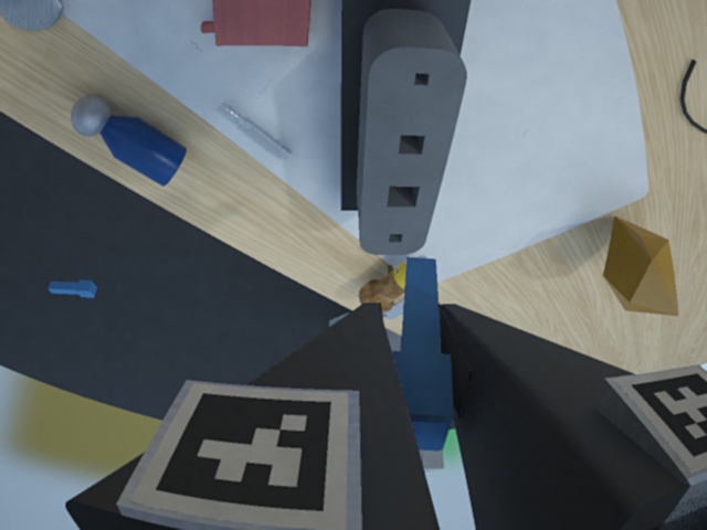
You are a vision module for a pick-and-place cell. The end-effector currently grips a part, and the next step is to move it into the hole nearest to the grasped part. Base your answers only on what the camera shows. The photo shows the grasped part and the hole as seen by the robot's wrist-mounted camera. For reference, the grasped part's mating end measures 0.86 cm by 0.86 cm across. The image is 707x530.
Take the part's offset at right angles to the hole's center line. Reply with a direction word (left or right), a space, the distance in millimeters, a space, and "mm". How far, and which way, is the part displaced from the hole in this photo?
left 4 mm

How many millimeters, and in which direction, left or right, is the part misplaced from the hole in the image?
4 mm, left

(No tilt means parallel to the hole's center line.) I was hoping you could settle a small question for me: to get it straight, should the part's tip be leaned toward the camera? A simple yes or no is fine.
Yes

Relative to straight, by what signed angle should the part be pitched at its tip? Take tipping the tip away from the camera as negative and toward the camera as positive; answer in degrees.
+25°

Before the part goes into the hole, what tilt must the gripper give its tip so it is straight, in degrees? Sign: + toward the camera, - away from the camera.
+25°

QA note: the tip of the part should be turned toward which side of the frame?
Left

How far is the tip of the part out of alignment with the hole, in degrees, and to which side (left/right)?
4 degrees, right

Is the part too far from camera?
No
